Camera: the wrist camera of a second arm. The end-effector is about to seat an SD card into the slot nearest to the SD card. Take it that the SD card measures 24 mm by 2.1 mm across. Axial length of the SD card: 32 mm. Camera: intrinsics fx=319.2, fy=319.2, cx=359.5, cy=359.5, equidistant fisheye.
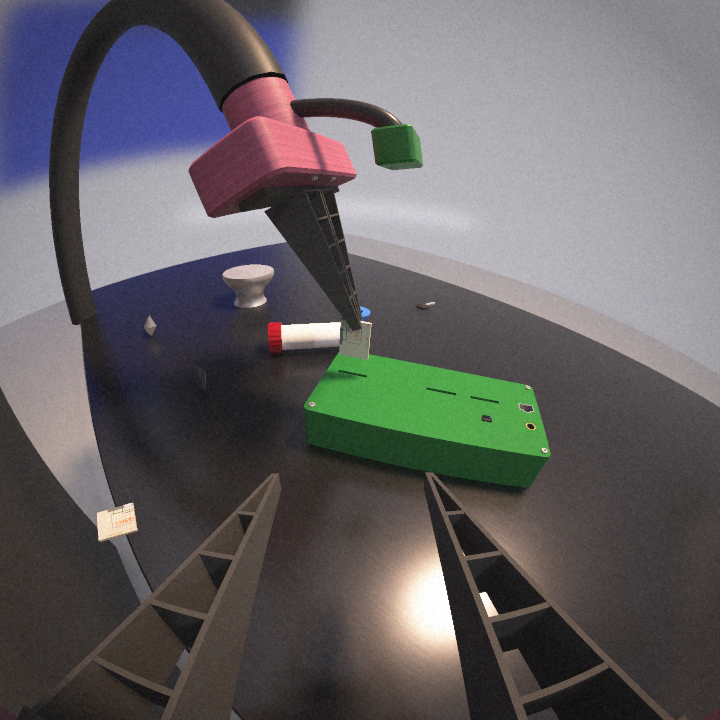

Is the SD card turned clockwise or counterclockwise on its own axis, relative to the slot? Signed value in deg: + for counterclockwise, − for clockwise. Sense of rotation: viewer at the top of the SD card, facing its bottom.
0
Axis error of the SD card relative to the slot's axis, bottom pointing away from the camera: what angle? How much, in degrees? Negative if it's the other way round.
0
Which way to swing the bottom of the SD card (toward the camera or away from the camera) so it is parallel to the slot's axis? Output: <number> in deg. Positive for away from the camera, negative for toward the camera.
0
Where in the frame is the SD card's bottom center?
(353, 356)
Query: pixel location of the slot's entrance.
(352, 373)
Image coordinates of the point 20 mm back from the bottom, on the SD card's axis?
(355, 334)
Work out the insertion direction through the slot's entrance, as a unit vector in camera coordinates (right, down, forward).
[-0.06, 0.85, 0.52]
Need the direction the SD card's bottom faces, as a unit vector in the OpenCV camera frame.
[-0.06, 0.85, 0.52]
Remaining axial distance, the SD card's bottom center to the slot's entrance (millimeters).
16.4 mm
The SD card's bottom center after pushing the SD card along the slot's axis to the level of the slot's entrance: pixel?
(352, 373)
